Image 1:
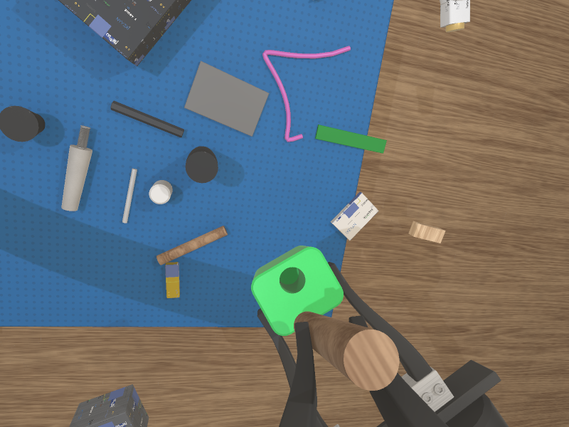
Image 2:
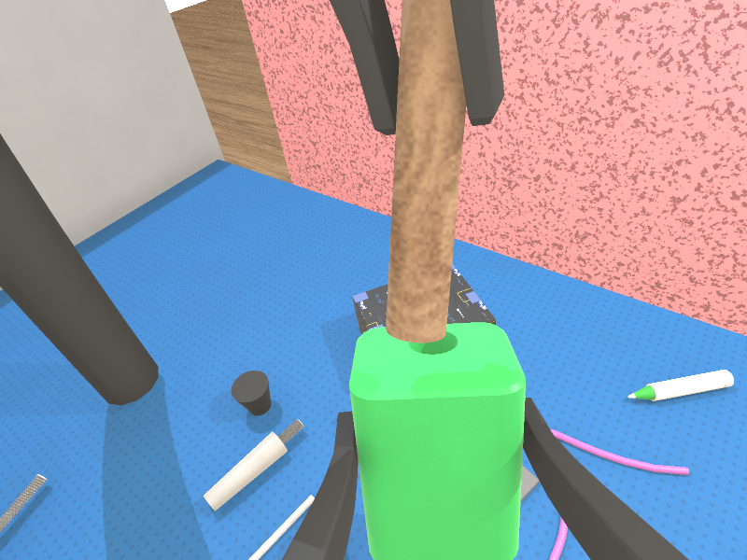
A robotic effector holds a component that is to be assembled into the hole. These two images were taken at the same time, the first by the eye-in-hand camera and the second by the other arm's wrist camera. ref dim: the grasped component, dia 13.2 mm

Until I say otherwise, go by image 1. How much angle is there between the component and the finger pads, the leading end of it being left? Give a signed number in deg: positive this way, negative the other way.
7
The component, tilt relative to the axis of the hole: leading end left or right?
left
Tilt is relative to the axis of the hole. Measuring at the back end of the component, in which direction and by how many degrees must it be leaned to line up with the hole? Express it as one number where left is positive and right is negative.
+3°
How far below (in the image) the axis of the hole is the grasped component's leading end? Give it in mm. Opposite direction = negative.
19.8
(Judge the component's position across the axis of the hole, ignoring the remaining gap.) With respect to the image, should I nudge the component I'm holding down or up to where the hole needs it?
up
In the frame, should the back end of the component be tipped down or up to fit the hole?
down
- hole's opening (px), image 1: [292, 280]
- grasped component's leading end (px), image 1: [307, 325]
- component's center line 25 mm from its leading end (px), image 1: [317, 331]
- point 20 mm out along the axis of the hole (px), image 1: [295, 285]
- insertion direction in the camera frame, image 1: [-0.07, 0.07, 0.99]
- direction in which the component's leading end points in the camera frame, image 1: [-0.12, 0.22, 0.97]
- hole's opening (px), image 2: [432, 341]
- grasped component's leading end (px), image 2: [415, 330]
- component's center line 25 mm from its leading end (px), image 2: [423, 216]
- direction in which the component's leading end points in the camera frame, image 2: [-0.04, 0.96, 0.28]
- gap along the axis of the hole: 14.3 mm
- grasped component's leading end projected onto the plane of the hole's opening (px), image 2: [418, 385]
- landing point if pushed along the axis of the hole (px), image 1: [304, 319]
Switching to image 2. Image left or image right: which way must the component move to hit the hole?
Image right
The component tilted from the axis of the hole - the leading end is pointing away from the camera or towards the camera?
towards
